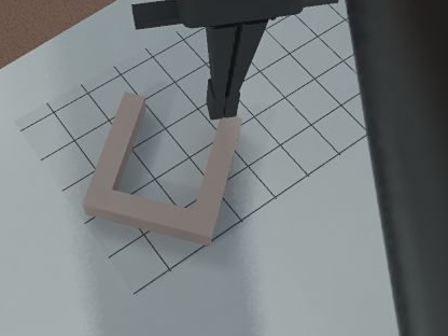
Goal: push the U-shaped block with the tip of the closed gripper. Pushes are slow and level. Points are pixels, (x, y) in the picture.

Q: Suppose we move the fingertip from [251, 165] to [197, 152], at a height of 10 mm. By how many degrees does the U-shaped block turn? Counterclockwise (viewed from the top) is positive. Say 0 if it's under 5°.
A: 18
